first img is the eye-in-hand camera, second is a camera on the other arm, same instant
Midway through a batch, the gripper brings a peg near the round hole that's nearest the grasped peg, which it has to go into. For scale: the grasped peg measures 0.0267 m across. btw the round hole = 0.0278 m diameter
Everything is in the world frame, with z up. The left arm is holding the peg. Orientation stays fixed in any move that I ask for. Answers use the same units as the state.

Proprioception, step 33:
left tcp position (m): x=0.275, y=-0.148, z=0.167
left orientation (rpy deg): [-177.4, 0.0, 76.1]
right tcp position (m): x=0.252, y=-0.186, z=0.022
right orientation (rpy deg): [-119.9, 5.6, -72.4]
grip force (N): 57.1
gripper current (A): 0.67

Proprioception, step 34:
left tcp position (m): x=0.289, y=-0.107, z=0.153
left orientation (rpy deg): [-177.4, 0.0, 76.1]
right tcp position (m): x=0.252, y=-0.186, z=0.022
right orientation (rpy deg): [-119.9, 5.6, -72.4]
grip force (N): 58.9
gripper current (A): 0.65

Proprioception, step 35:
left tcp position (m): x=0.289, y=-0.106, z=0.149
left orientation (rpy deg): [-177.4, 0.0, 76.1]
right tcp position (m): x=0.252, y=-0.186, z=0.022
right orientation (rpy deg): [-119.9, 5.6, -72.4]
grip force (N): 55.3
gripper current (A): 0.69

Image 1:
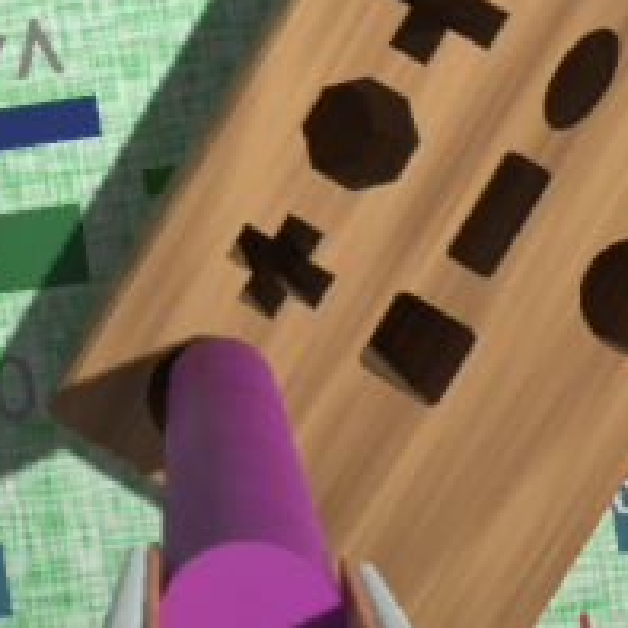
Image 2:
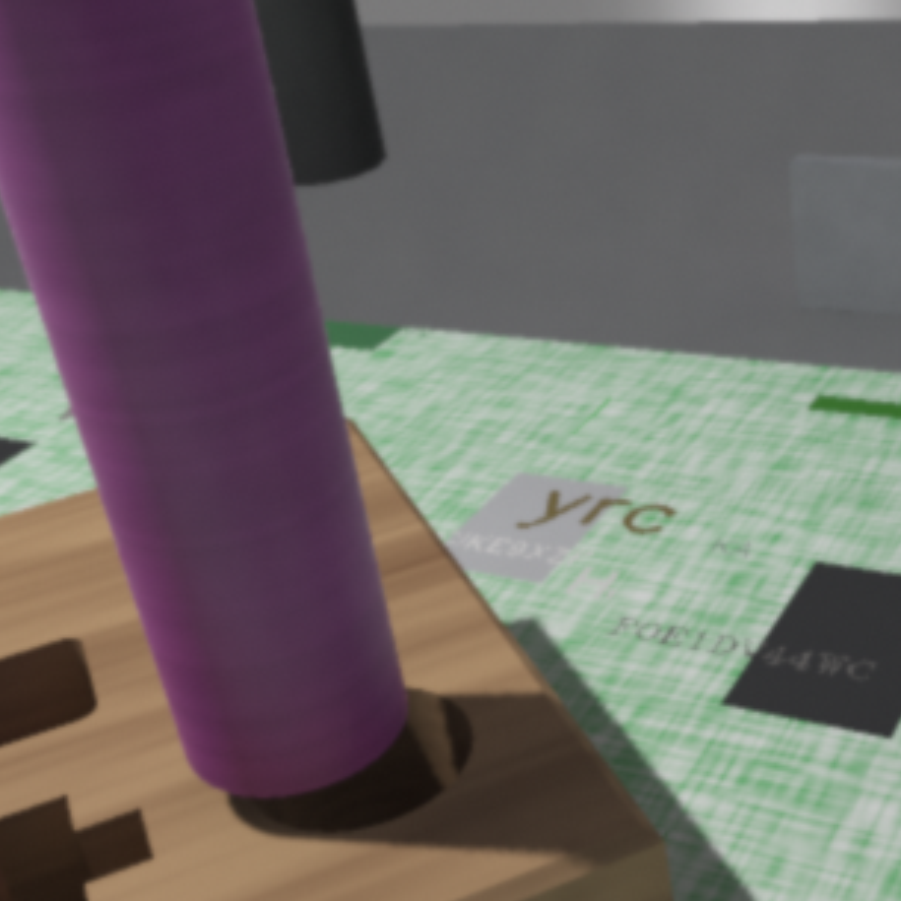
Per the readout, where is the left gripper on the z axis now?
0.149 m
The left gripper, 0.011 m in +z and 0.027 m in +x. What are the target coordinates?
x=0.316, y=-0.106, z=0.160
